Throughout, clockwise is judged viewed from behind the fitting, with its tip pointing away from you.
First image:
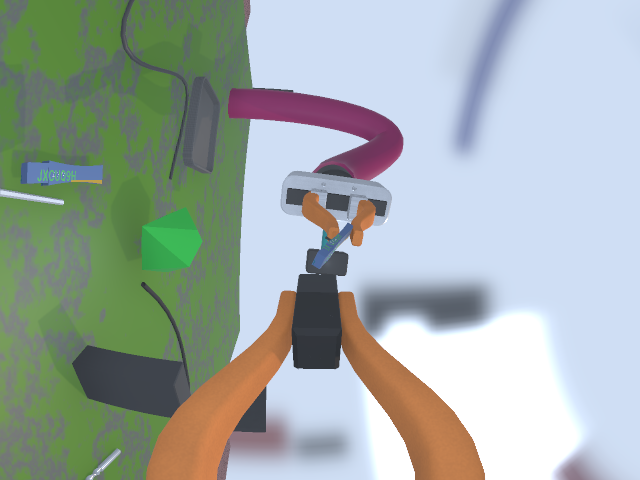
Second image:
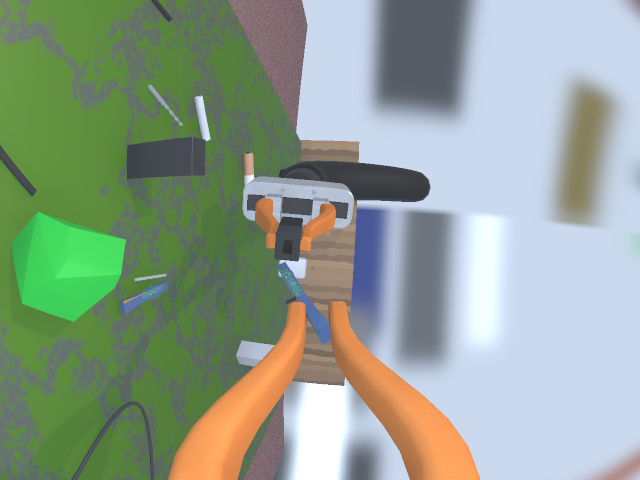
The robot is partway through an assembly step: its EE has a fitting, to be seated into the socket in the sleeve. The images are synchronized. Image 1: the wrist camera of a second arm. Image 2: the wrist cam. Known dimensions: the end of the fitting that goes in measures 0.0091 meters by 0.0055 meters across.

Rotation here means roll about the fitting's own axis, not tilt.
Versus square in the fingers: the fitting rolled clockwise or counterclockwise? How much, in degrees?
counterclockwise, 17.7°
